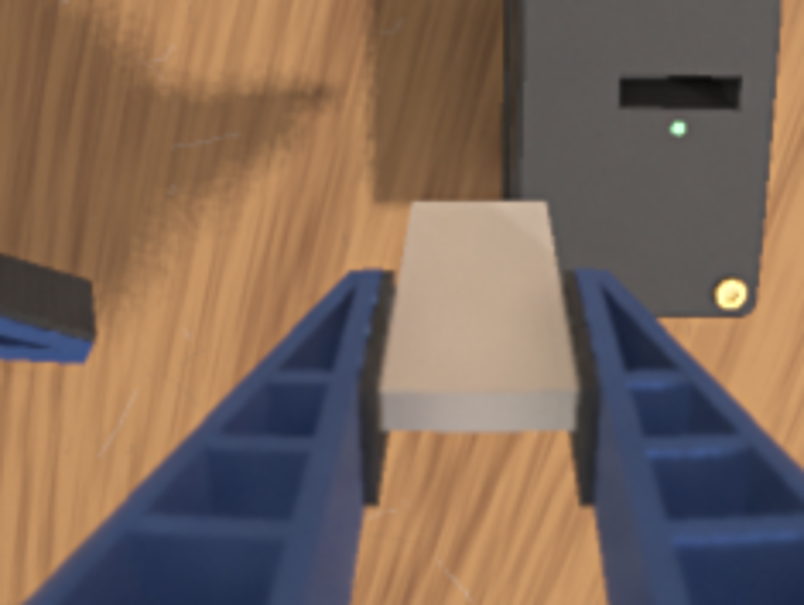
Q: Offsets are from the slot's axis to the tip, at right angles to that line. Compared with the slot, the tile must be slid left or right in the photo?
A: Right
